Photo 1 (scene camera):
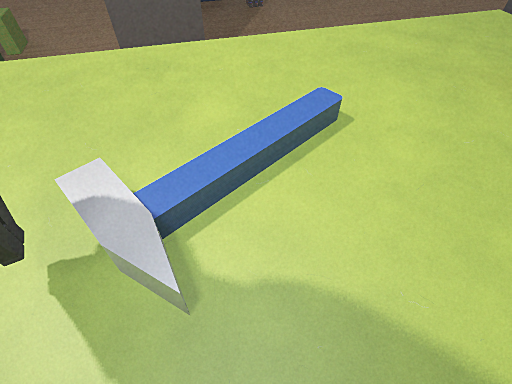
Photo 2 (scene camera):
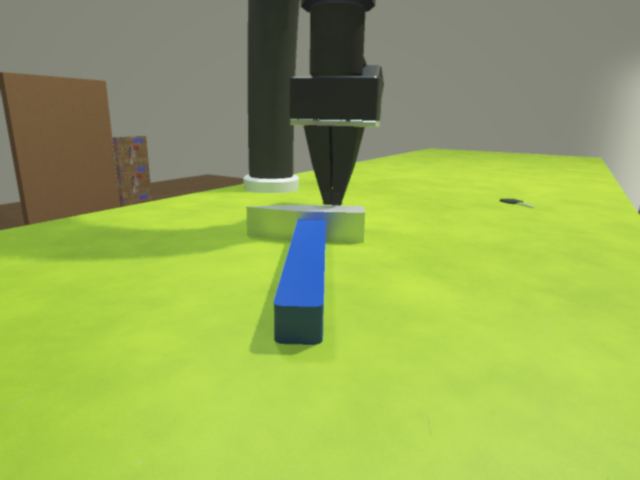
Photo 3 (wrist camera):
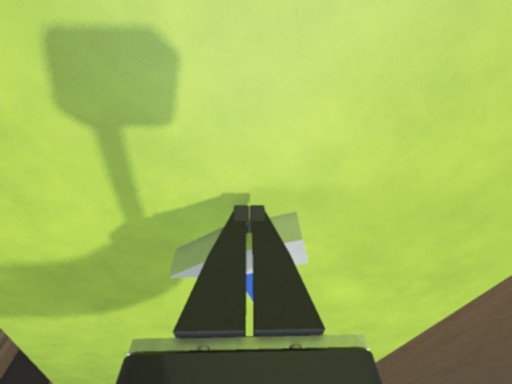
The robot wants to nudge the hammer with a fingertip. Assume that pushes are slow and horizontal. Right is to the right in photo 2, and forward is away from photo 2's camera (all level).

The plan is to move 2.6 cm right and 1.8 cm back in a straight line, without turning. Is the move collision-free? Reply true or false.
true
